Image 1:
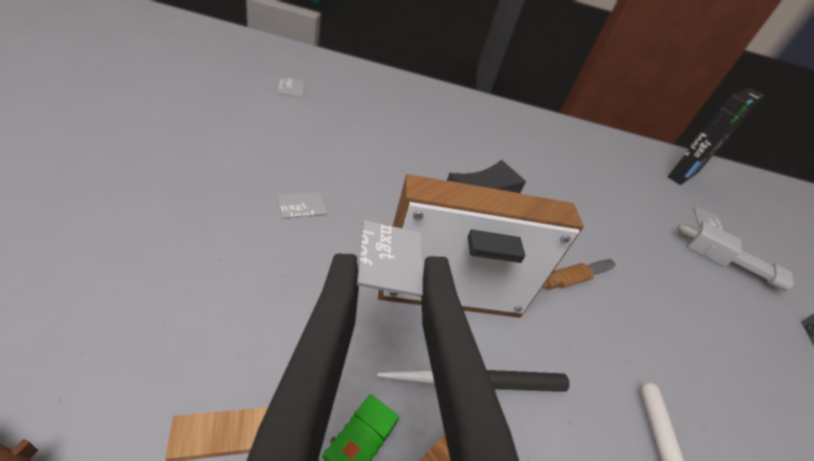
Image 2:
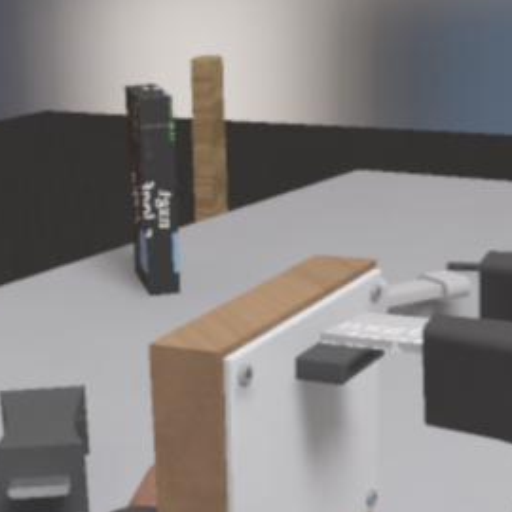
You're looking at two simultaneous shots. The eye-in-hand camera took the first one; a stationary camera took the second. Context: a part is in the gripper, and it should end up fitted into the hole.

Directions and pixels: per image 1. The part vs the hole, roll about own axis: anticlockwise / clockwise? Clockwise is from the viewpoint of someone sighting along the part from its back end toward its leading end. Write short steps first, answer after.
Across its leading end, its midline runs from (363, 221) to (419, 234)
Matched to the hole, that would run from (363, 223) to (420, 232)
So it's rolled about 5° clockwise
Answer: Clockwise

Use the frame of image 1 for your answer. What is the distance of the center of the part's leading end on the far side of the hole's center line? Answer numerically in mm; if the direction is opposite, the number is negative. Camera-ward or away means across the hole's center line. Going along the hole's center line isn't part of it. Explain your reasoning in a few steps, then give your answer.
Image 1: leading end at (392, 228), hole at (498, 256)
Image 2: leading end at (343, 327), hole at (365, 359)
Let g be the gap along the axis, d the offset away from image 1's camera, and s the offset to the right in image 1
s ≈ -46.3 mm
In image 1 it looks -19.5 mm out along the axis: 0.75 g + 0.65 d + 0.09 s = -19.5
In image 2 it looks -6.3 mm across the axis (down is positive): 0.77 d - 0.64 s = -6.3
Solving: g = 20.0 mm, d = -46.7 mm
Answer: -46.7

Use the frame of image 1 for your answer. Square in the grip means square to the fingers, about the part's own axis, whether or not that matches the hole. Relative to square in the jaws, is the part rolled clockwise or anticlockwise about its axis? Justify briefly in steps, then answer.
Across its leading end, its midline runs from (363, 221) to (419, 234)
Square in the fingers, that would run from (362, 227) to (421, 229)
So it's rolled about 14° clockwise
Answer: Clockwise

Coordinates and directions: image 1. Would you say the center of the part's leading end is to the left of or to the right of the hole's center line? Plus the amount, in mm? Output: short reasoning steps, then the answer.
Leading end at (392, 228), hole at (498, 256)
Gap along the axis ≈ 20.2 mm
Pushed straight in, it lands at (393, 196)
Its miss has a component of 97.6 px to the left
Scale that way ≈ 2.11 px/mm
Offset = 97.6 / 2.11 = 46.3 mm
Answer: 46.3 mm left

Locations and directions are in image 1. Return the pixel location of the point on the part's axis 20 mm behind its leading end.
(390, 264)

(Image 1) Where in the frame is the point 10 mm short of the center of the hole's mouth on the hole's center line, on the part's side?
(501, 271)

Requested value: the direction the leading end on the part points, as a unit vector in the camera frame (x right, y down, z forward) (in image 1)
[0.00, -0.70, 0.72]

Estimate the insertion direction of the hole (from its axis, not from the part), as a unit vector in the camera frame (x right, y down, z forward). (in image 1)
[0.00, -0.70, 0.72]

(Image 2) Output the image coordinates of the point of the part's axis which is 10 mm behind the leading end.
(386, 331)

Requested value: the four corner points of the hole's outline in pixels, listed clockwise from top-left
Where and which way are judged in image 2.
(346, 367), (383, 341), (383, 351), (346, 377)

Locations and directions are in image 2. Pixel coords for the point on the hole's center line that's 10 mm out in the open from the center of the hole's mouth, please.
(401, 363)

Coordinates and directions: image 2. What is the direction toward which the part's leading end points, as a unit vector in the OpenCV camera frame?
[-0.83, -0.18, 0.52]

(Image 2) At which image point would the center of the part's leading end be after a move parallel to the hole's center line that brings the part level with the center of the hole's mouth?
(260, 318)
